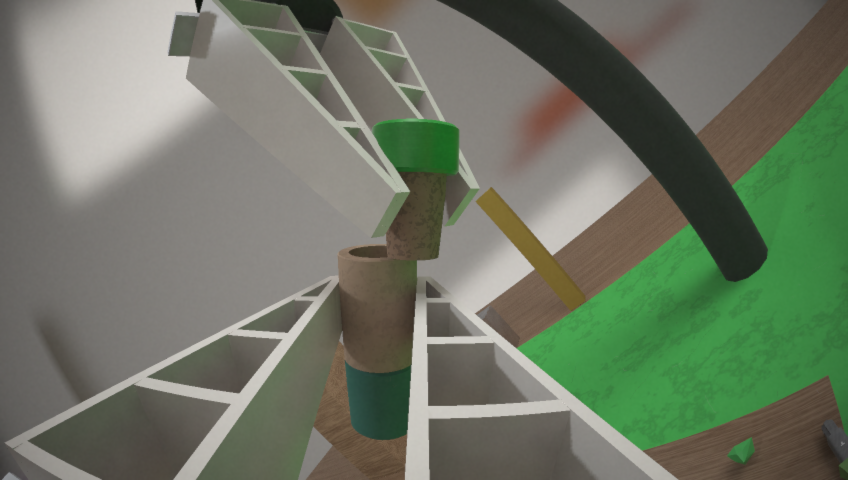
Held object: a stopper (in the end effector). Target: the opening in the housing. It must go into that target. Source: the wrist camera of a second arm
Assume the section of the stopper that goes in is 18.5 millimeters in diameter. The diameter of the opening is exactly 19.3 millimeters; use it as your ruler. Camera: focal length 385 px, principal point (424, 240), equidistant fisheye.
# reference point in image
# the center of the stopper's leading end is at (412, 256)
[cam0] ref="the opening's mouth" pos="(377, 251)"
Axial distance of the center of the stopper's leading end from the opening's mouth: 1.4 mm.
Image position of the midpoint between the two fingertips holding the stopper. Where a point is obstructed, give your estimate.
(429, 211)

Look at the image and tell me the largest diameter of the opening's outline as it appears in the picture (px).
57

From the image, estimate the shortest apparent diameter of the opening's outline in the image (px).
12

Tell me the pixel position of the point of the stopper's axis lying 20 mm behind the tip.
(414, 188)

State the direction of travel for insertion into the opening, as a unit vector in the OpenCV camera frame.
[0.00, 0.98, 0.18]

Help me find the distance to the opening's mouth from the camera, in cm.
12.9 cm

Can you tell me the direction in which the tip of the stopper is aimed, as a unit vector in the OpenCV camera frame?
[-0.02, 0.99, 0.12]

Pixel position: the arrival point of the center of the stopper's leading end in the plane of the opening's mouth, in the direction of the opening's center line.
(413, 260)

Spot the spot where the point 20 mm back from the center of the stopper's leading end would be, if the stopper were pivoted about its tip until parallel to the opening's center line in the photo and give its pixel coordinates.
(412, 188)

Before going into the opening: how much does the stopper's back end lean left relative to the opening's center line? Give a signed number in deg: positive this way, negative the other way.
-2

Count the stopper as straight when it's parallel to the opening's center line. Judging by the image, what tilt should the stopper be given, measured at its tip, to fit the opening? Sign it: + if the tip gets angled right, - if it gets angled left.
2°

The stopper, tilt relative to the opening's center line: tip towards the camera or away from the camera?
towards

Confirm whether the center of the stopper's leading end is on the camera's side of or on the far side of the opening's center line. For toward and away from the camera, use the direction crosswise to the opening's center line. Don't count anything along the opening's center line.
camera's side

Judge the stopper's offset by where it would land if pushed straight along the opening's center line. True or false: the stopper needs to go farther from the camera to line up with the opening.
True

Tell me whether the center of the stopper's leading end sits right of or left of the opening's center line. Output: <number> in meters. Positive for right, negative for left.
0.0113

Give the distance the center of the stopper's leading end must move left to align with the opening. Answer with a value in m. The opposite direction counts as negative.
0.0113
